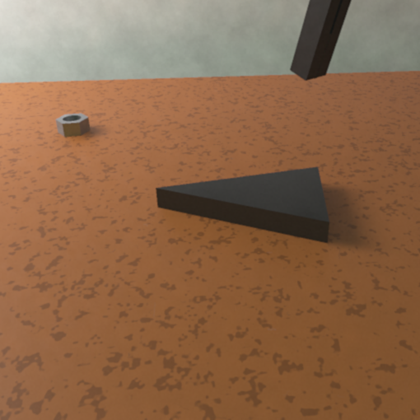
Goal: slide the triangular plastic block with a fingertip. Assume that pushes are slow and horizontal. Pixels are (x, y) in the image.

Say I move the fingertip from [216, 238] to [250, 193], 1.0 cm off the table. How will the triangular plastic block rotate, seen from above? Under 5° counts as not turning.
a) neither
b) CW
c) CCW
b
